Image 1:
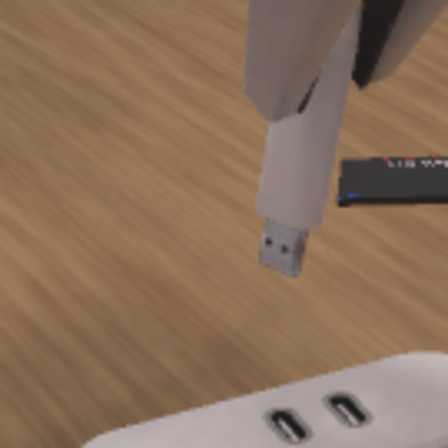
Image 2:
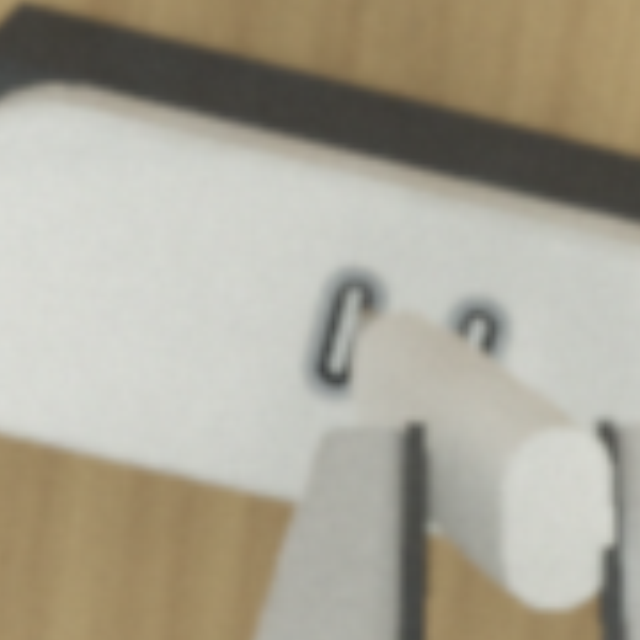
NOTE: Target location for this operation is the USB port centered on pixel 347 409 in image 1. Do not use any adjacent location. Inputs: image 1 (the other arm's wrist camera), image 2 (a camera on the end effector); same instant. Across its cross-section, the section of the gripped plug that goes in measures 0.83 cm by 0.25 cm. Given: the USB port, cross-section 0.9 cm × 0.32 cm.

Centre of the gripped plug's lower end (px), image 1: (278, 269)
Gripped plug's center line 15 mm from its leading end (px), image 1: (298, 161)
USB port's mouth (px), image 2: (468, 363)
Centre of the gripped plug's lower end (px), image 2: (370, 366)
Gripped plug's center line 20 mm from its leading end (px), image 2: (463, 441)
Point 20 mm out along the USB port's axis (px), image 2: (471, 445)
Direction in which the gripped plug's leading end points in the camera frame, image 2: [-0.36, -0.14, 0.92]
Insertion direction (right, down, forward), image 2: [-0.04, -0.19, 0.98]
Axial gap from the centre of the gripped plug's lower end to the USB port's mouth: 23 mm
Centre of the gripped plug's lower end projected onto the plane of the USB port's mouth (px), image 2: (378, 280)
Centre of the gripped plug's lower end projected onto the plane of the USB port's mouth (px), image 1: (284, 408)
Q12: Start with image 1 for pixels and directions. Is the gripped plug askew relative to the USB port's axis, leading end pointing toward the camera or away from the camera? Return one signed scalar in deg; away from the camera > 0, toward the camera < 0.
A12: -13
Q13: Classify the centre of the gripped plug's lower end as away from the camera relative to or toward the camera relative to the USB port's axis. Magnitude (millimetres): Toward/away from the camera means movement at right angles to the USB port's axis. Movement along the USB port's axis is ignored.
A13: 1 mm away
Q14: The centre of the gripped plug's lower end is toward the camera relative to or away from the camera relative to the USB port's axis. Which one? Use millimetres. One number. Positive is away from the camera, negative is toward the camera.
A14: 1
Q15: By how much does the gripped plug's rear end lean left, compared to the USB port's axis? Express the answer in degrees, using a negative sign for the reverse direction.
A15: -13
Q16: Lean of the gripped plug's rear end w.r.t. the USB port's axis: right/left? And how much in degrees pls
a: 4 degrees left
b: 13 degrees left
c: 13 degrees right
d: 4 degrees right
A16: c
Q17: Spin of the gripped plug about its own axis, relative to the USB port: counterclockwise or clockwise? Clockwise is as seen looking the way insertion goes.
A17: Counterclockwise
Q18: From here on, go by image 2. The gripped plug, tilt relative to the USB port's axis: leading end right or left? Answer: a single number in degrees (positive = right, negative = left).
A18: -18
